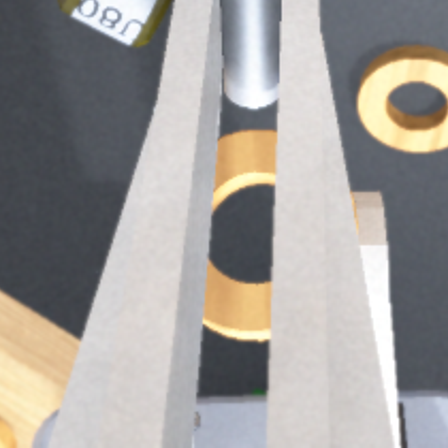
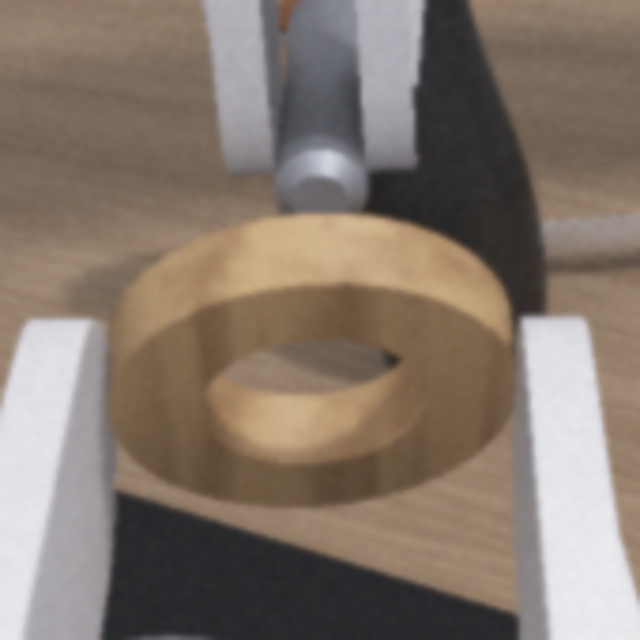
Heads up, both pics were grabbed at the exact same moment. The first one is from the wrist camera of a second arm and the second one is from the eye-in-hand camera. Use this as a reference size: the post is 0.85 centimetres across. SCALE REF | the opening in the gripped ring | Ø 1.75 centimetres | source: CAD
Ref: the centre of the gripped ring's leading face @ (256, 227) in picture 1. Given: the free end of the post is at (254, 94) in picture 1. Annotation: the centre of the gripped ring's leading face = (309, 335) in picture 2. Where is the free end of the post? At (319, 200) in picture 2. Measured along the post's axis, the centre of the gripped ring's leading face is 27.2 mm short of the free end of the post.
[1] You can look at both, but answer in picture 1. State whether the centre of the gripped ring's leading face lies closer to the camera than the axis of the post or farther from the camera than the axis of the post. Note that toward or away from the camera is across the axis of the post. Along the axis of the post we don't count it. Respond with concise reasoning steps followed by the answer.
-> Picture 1: leading end at (256, 227), post at (254, 94)
Picture 2: leading end at (309, 335), post at (319, 200)
Let g be the gap along the axis, d the offset away from picture 1's camera, and s the offset to the right in picture 1
s ≈ -0.1 mm
In picture 1 it looks 20.5 mm out along the axis: 0.71 g - 0.71 d = 20.5
In picture 2 it looks 10.7 mm out along the axis: 0.45 g + 0.89 d - 0.05 s = 10.7
Solving: g = 27.2 mm, d = -1.7 mm
Answer: closer
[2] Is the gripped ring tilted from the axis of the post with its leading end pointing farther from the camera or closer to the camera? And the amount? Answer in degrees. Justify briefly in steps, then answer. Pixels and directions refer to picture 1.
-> Leading end at (256, 227)
10 mm back along its center line: (261, 241)
If it were straight, that would be at (257, 267)
The difference has a component of 21.3 px farther from the camera
At about 5.05 px/mm, that's 21.3 / 5.05 = 4.2 mm
Its back end leans asin(4.2 / 10) = 25° that way, so its leading end points closer to the camera
Answer: closer, 25°
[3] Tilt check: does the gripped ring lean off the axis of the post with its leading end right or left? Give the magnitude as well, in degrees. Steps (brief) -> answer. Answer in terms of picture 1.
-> Leading end at (256, 227)
10 mm back along its center line: (261, 241)
If it were straight, that would be at (257, 267)
The difference has a component of 5.3 px right
At about 6.18 px/mm, that's 5.3 / 6.18 = 0.9 mm
Its back end leans asin(0.9 / 10) = 5° that way, so its leading end points left
Answer: left, 5°
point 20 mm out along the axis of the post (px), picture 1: (256, 187)
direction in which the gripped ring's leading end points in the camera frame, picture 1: [-0.04, -0.46, -0.89]
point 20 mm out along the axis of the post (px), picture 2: (313, 309)
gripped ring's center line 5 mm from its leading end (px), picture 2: (313, 388)
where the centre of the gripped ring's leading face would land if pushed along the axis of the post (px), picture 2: (317, 182)
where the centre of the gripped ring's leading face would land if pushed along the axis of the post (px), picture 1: (253, 103)
